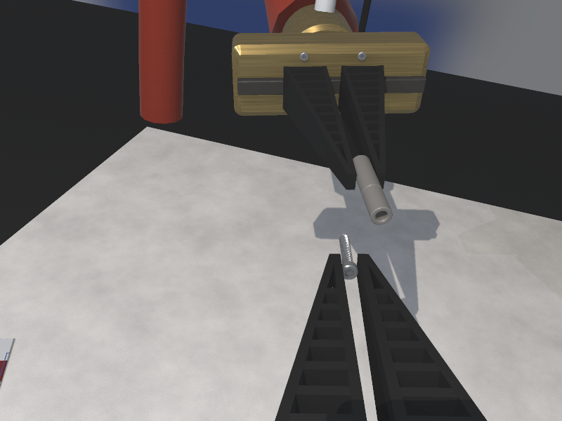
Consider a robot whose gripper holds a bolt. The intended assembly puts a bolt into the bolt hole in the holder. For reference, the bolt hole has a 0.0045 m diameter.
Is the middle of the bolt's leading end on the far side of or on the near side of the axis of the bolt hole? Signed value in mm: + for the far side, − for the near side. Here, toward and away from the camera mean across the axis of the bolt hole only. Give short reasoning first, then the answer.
Leading end at (344, 238), bolt hole at (381, 216)
Gap along the axis ≈ 2.8 mm
Pushed straight in, it lands at (342, 233)
Its miss has a component of 4.1 px to the far side
Scale that way ≈ 1.96 px/mm
Offset = 4.1 / 1.96 = 2.1 mm
=> 2.1

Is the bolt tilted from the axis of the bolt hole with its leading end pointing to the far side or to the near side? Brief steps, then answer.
If it were straight, the bolt would be seen about 41° from end-on
It's seen about 31° from end-on
Its rear end leans 41 - 31 = 10° to the near side, so its leading end points to the far side
=> Far side
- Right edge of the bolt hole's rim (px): (387, 214)
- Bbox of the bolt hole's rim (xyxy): [376, 211, 387, 221]
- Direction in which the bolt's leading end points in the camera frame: [0.03, -0.46, 0.88]
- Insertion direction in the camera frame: [-0.08, -0.59, 0.80]
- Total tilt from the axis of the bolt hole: 11°
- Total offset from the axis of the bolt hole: 16.6 mm
